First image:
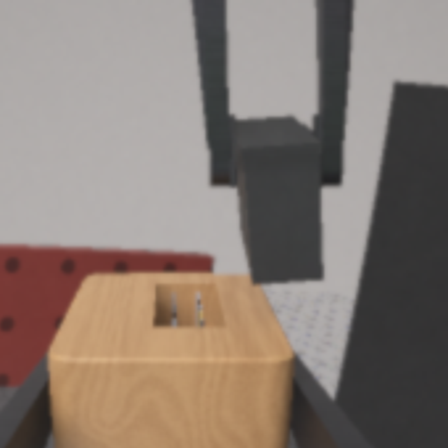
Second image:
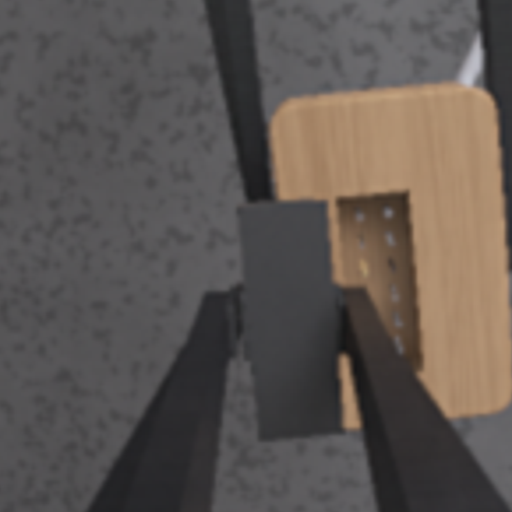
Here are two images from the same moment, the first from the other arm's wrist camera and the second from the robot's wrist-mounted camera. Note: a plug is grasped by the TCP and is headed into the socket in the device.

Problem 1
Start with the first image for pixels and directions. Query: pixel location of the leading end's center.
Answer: (277, 253)
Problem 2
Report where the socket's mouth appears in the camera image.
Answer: (187, 302)
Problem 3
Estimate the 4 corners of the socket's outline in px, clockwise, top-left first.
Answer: (156, 283), (215, 283), (226, 327), (152, 327)
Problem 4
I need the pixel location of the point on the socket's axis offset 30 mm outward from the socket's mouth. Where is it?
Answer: (188, 171)
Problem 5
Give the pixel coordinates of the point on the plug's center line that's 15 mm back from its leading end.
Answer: (274, 188)
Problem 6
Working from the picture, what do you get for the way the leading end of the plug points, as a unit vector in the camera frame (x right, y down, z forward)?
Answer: [0.10, 0.91, 0.40]
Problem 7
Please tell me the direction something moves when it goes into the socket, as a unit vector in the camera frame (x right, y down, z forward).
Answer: [0.00, 0.95, 0.30]
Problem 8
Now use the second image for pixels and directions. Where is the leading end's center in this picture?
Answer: (282, 300)
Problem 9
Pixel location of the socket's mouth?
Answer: (381, 287)
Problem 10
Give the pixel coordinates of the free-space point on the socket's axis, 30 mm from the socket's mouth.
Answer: (393, 329)
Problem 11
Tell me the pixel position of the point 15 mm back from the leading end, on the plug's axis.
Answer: (287, 311)
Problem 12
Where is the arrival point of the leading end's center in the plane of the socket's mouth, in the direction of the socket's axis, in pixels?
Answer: (283, 284)
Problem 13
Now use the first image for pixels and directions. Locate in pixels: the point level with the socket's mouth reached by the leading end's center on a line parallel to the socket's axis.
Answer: (276, 305)
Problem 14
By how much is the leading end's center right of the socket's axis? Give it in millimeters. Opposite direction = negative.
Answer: 20.2
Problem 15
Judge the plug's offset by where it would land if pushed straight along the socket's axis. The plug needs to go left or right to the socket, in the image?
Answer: Left
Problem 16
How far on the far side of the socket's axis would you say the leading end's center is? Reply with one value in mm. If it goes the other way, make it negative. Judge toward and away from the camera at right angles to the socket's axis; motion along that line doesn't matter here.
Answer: -1.0
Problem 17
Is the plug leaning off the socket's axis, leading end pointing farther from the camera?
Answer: Yes
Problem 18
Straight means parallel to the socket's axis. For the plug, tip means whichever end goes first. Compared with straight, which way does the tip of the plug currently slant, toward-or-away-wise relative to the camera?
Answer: Away from the camera
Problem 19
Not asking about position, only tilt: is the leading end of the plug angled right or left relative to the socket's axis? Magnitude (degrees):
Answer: 5° right
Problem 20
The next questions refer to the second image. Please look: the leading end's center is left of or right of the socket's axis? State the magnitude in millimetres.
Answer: 20.3 mm left
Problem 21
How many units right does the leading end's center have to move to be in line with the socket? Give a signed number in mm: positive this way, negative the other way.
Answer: 20.3
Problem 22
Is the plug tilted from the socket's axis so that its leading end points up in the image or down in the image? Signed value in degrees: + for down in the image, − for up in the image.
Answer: 7
